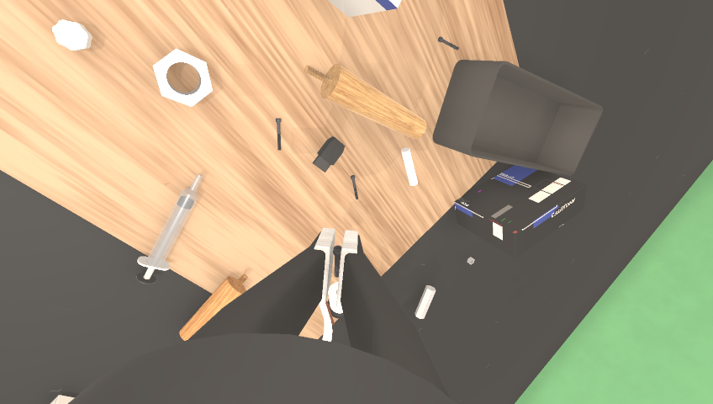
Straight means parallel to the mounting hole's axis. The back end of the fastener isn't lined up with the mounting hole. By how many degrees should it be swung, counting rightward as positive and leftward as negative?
-2°
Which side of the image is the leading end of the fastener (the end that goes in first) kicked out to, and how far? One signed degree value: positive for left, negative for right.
2°
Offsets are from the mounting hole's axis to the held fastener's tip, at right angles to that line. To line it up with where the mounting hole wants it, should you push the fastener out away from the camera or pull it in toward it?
Push out
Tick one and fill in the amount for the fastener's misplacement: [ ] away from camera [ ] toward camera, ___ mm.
Toward camera, 2.9 mm
